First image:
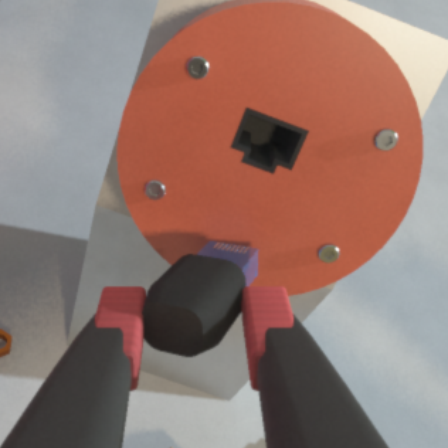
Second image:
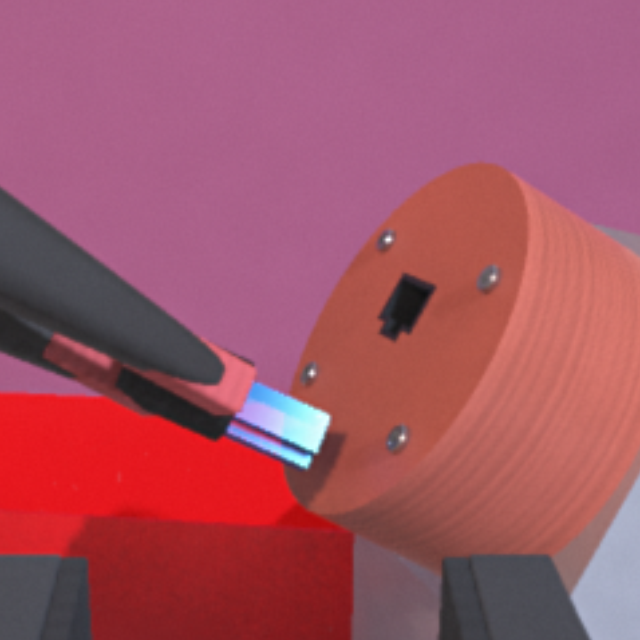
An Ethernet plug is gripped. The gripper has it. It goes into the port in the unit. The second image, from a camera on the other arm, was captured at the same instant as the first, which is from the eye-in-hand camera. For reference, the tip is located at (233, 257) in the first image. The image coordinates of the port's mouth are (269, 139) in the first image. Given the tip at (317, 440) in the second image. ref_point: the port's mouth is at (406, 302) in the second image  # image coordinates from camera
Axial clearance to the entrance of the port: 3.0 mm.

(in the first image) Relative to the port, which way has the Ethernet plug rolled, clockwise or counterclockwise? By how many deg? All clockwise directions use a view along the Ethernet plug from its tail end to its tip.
counterclockwise, 20°
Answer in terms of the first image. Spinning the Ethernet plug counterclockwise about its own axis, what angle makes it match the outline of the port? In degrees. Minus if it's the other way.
-20
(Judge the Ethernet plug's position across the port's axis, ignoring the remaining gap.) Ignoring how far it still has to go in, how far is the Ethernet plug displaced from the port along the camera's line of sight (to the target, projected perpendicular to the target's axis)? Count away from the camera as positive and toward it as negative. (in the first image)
+27 mm
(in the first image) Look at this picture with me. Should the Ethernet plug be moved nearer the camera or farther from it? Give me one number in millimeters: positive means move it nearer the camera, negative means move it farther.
+27 mm
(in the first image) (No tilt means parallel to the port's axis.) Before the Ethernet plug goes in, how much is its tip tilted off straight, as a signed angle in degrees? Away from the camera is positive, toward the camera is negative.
+2°
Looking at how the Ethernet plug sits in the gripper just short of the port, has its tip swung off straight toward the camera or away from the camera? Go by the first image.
Its tip has swung 2° away from the camera.
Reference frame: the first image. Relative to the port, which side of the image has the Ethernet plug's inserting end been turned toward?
Right
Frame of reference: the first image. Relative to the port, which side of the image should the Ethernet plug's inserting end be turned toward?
Left
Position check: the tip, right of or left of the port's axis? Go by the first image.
left
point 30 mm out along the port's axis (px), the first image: (274, 184)
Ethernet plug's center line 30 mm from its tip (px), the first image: (182, 318)
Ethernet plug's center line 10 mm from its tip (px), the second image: (263, 415)
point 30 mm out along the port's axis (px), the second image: (262, 218)
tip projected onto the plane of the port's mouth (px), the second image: (331, 447)
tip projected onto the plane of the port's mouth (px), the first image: (234, 252)
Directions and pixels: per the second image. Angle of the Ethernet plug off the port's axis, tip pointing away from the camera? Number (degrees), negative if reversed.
-17
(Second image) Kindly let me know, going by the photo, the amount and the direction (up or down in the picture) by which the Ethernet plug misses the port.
Down, 28 mm
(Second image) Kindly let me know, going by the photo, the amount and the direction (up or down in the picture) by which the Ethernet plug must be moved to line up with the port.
Up, 28 mm
